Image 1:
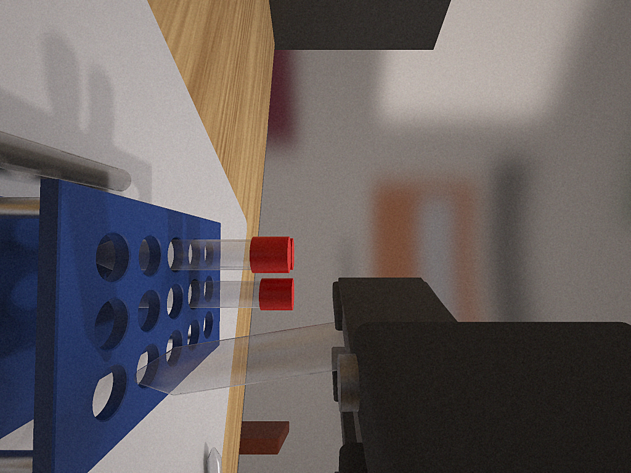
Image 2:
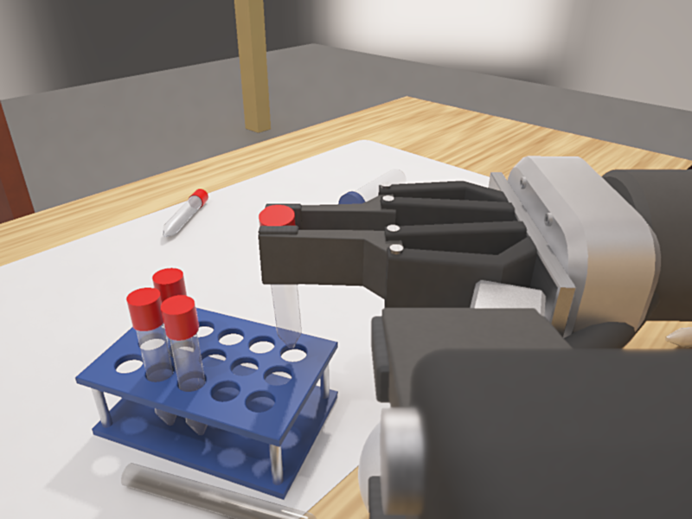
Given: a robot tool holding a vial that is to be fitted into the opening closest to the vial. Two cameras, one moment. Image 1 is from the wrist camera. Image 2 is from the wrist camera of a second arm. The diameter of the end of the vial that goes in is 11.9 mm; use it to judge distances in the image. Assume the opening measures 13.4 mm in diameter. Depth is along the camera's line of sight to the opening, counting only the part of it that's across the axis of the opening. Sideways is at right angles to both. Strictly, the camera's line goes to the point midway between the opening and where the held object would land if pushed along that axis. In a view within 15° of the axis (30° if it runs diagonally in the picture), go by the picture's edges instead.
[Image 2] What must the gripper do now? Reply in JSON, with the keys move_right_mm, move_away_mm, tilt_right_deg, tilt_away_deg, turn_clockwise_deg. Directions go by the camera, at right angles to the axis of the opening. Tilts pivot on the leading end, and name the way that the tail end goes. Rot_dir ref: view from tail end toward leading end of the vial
{"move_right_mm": 1.1, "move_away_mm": 4.2, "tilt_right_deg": 2, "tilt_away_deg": 10, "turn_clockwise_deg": 0}
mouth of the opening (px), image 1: (112, 391)
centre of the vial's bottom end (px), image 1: (137, 376)
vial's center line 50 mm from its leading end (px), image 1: (322, 347)
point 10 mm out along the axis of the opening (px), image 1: (149, 391)
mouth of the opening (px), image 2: (293, 351)
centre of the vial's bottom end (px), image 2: (291, 346)
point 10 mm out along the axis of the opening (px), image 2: (292, 336)
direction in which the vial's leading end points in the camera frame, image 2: [0.01, 0.76, 0.65]
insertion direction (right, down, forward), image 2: [-0.01, 0.86, 0.52]
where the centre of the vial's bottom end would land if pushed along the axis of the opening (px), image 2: (291, 357)
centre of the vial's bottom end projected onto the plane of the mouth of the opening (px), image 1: (110, 376)
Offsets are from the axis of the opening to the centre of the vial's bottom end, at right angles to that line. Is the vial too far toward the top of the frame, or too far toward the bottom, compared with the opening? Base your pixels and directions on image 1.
Too far toward the top
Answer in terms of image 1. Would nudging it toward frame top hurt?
Yes
